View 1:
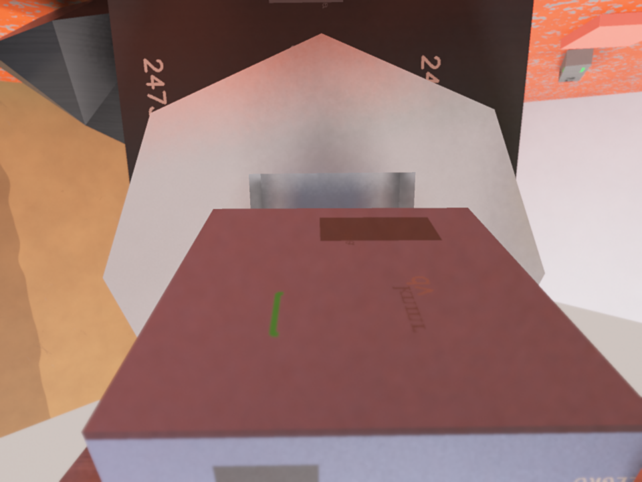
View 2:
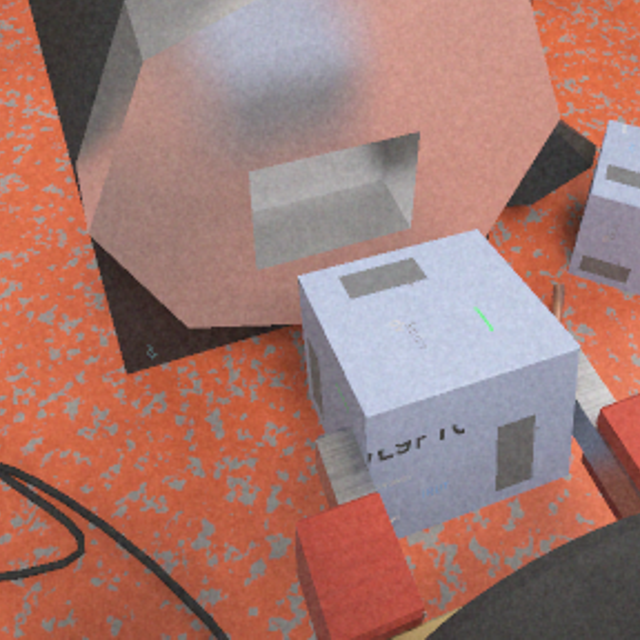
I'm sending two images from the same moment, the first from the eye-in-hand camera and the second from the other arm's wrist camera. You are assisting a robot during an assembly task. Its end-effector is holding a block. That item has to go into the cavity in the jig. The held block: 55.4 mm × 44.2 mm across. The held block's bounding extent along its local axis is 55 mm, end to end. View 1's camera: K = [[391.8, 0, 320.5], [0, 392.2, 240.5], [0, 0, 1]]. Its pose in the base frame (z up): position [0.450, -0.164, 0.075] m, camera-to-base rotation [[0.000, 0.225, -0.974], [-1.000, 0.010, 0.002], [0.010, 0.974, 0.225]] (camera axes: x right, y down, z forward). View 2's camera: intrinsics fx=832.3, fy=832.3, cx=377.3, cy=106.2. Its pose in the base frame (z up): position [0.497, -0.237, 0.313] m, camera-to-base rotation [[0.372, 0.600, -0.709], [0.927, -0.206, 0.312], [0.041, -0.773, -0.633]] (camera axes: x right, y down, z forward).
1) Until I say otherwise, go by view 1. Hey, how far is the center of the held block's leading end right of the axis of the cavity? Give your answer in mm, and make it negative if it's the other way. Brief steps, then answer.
Leading end at (338, 291), cavity at (332, 239)
Gap along the axis ≈ 49.8 mm
Pushed straight in, it lands at (332, 243)
Its miss has a component of 0.5 px right
Scale that way ≈ 2.72 px/mm
Offset = 0.5 / 2.72 = 0.2 mm
Answer: 0.2
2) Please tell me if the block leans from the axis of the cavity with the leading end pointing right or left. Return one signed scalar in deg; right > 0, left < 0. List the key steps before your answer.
Leading end at (338, 291)
30 mm back along its center line: (348, 388)
If it were straight, that would be at (346, 353)
The difference has a component of 2.9 px right
At about 5.78 px/mm, that's 2.9 / 5.78 = 0.5 mm
Its rear end leans asin(0.5 / 30) = 1° that way, so its leading end points left
Answer: -1
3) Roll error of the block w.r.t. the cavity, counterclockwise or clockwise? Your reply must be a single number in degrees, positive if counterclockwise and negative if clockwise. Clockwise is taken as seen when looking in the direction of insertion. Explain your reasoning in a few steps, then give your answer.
Across its leading end, its midline runs from (227, 292) to (449, 290)
Matched to the cavity, that would run from (227, 293) to (449, 289)
So it's rolled about 1° clockwise
Answer: -1
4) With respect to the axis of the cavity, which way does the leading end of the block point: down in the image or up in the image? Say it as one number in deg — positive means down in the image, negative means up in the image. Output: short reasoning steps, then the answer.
Leading end at (338, 291)
30 mm back along its center line: (348, 388)
If it were straight, that would be at (346, 353)
The difference has a component of 38.4 px down in the image
At about 5.21 px/mm, that's 38.4 / 5.21 = 7.4 mm
Its rear end leans asin(7.4 / 30) = 14° that way, so its leading end points up in the image
Answer: -14
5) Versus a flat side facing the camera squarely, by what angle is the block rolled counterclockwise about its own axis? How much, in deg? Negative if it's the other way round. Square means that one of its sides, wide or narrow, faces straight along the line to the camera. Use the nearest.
-6
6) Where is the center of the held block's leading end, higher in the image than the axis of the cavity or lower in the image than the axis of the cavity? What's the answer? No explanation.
lower
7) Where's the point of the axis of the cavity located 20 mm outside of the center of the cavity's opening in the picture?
(334, 252)
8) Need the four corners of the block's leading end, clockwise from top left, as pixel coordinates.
(216, 209), (464, 208), (437, 356), (235, 359)
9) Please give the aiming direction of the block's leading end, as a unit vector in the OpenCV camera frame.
[-0.02, -0.46, 0.89]
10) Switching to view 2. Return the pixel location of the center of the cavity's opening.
(336, 202)
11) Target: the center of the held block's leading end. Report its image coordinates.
(392, 311)
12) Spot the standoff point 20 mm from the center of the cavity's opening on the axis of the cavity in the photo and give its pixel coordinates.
(357, 244)
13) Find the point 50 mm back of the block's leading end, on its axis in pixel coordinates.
(467, 433)
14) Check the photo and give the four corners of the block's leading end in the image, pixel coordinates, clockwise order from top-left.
(298, 276), (474, 230), (473, 342), (310, 392)
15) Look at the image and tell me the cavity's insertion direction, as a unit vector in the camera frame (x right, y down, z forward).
[-0.37, -0.60, 0.71]
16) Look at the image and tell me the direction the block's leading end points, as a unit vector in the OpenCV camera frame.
[-0.36, -0.39, 0.85]
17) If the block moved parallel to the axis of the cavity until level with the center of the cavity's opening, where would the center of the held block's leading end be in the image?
(336, 198)
